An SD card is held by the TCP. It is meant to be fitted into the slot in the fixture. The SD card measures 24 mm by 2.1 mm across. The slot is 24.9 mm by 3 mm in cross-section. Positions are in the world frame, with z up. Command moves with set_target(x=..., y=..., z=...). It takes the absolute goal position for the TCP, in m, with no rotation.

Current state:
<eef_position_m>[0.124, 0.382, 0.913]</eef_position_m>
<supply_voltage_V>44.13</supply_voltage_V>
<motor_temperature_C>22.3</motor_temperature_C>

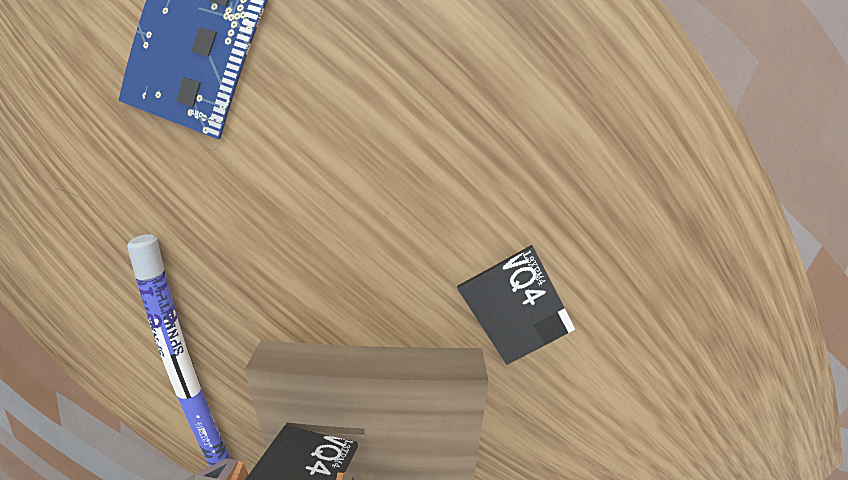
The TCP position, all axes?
[0.124, 0.382, 0.913]
